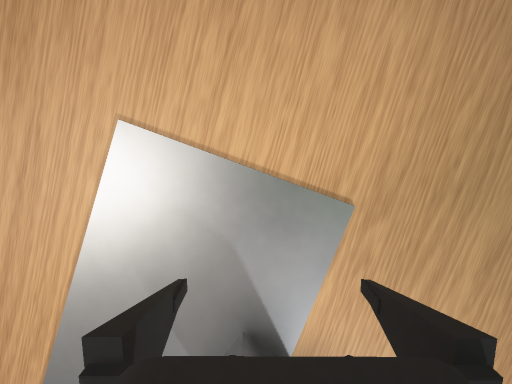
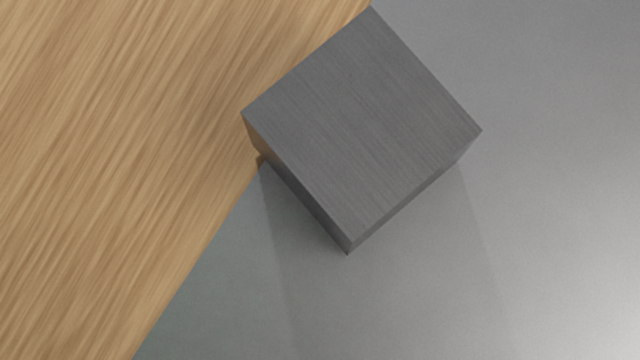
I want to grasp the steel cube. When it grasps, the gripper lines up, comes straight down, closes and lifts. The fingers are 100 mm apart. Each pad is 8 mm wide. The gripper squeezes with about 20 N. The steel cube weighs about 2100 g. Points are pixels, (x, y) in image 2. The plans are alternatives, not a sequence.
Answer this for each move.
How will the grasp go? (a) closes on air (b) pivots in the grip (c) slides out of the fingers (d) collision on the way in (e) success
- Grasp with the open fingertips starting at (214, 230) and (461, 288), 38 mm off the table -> c
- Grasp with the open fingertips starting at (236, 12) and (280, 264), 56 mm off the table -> c
